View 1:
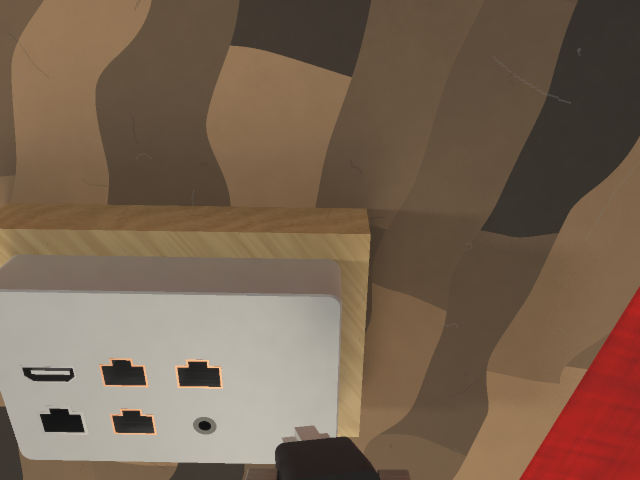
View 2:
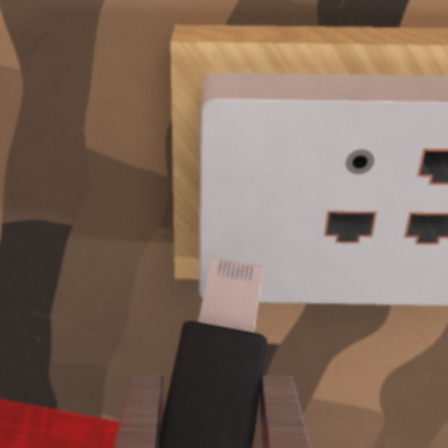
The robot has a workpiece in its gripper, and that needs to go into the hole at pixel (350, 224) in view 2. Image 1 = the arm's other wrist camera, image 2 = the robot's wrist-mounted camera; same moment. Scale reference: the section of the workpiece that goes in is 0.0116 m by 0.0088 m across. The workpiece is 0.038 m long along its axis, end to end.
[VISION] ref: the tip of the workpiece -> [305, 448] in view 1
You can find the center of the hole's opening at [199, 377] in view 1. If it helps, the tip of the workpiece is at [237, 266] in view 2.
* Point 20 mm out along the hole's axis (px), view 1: [181, 430]
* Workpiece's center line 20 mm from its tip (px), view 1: [318, 475]
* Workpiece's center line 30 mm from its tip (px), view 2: [212, 410]
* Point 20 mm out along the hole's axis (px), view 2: [370, 273]
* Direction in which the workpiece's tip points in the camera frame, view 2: [0.20, -0.83, 0.52]
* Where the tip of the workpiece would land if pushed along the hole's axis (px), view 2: [233, 212]
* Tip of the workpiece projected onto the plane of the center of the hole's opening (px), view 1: [308, 387]
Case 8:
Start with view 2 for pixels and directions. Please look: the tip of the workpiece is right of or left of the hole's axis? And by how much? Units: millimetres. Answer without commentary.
Left, 29.2 mm
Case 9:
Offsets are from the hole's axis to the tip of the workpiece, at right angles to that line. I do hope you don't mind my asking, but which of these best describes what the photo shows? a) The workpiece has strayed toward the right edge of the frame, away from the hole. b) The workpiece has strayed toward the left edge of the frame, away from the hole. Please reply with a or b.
b
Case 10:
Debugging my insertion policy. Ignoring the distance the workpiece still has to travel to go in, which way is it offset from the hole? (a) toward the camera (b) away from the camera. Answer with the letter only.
a
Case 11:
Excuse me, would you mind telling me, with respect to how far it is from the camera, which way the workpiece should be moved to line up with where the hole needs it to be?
Farther from the camera
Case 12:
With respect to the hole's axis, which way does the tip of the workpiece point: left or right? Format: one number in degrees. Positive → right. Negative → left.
19
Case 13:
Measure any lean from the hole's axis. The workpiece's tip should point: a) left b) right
a
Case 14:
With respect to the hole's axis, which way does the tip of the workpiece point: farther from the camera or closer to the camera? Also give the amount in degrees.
Closer, 29°
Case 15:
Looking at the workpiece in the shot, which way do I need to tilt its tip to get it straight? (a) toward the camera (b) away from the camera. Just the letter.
b
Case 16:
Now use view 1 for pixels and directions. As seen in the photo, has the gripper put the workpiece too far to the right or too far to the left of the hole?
It has put it too far to the right.
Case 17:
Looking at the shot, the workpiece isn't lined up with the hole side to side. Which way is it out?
Right
